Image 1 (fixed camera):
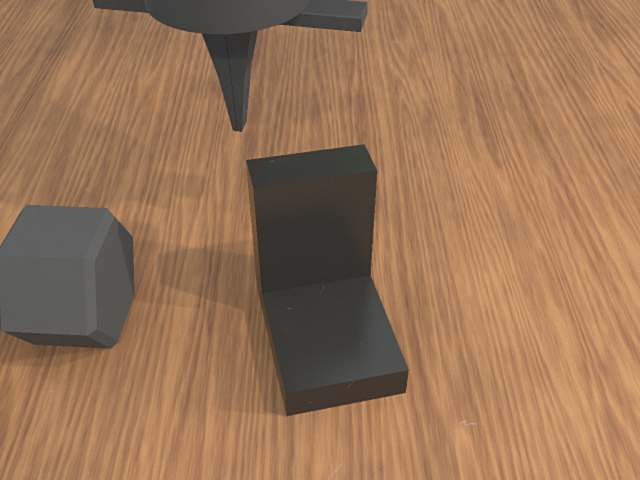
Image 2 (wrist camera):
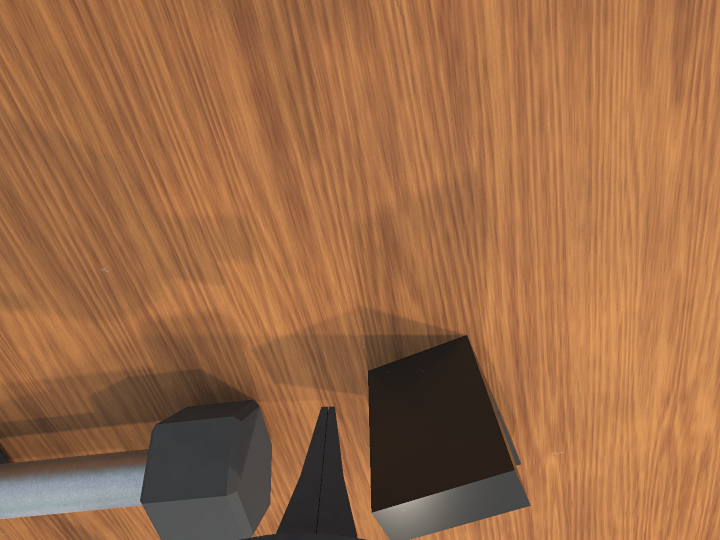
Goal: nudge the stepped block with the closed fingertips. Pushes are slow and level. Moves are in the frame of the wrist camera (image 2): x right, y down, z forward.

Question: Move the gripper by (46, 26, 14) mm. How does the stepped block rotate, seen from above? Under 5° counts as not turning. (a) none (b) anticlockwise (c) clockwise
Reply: c
